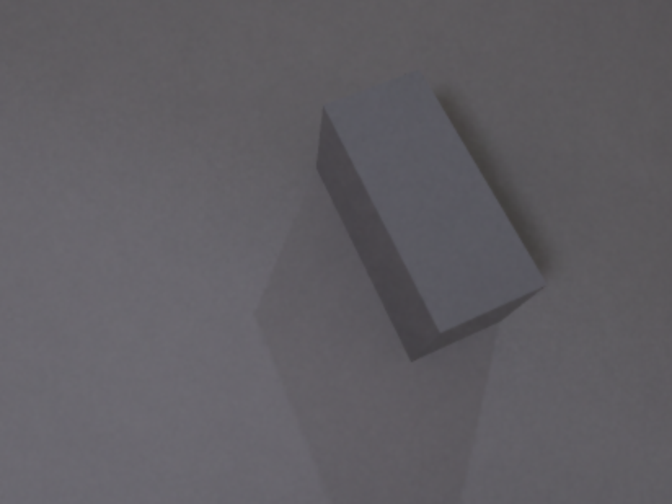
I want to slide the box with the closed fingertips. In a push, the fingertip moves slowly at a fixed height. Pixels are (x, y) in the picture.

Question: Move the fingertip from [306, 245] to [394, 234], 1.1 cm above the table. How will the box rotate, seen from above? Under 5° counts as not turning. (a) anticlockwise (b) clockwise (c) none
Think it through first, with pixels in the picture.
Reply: In the picture, it goes mostly right.
The center of mass is at [415, 217]. Projected to the push's height, it's at [409, 229].
The push's line passes through the center of mass.
Pushing right, through the center of mass, slides it with almost no turn.
Answer: c
